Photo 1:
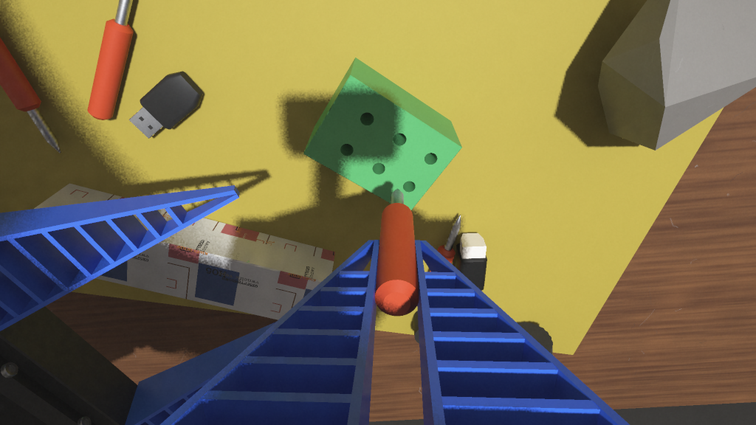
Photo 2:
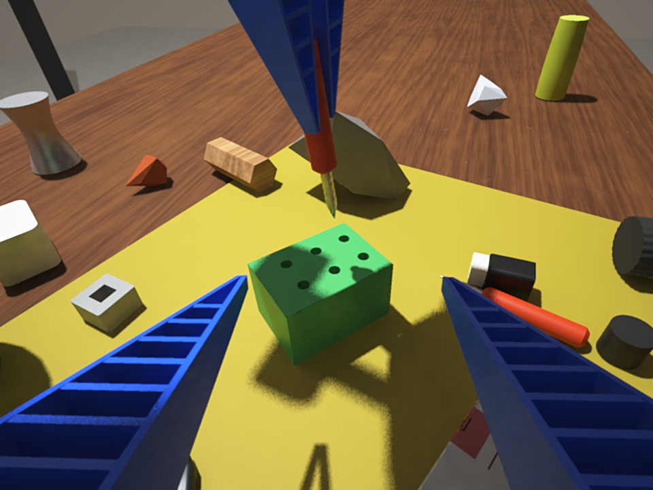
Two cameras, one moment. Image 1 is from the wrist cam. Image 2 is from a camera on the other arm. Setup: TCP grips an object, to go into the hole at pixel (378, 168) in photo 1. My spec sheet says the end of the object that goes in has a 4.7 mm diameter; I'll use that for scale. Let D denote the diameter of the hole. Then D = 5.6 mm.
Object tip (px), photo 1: [397, 189]
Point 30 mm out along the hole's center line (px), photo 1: [378, 203]
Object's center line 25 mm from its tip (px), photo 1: [397, 217]
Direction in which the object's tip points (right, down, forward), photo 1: [0.04, -0.41, 0.91]
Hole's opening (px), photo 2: [334, 270]
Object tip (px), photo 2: [334, 217]
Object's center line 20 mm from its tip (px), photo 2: [326, 177]
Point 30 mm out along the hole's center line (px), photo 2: [332, 216]
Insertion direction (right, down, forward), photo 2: [0.05, 0.77, 0.64]
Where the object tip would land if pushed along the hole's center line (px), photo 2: [336, 258]
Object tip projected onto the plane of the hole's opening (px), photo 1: [395, 163]
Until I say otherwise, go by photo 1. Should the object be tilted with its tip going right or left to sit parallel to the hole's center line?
Left
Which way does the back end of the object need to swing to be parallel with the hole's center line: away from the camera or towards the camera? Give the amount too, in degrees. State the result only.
7 degrees away
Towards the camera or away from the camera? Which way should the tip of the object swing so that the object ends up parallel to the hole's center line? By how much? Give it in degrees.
7 degrees towards
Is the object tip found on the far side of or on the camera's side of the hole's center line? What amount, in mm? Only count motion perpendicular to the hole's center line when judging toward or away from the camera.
2 mm to the camera's side
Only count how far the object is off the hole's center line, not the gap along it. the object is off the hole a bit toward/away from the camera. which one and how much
toward, 2 mm
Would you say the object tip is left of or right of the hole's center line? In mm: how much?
7 mm right
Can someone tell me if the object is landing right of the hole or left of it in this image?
It's landing right of it.
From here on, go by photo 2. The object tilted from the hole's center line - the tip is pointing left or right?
Right
